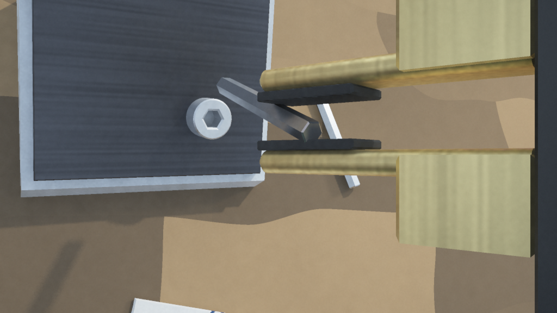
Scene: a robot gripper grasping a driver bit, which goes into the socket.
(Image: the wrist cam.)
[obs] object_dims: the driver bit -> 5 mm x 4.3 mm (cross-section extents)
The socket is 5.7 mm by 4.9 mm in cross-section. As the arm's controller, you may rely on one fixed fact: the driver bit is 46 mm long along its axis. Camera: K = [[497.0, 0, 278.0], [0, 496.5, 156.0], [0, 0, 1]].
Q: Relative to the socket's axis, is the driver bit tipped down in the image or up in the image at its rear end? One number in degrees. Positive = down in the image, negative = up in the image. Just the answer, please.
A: 10
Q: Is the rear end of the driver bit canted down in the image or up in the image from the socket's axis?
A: down
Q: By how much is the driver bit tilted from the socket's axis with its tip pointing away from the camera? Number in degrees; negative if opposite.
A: -1
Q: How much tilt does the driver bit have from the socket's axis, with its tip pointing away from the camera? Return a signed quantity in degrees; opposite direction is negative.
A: -1
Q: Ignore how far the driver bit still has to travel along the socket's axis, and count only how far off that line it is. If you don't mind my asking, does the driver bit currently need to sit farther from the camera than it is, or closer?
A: farther
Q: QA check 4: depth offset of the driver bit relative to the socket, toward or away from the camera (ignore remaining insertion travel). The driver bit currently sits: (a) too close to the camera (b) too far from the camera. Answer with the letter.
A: a
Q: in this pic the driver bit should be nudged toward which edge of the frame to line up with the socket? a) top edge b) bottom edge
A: b
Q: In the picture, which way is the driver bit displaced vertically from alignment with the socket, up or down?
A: Up
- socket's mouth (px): [213, 119]
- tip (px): [224, 85]
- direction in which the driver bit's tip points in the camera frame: [-0.46, -0.32, 0.83]
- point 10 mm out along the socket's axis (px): [226, 122]
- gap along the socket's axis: 10.0 mm
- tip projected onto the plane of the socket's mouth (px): [211, 84]
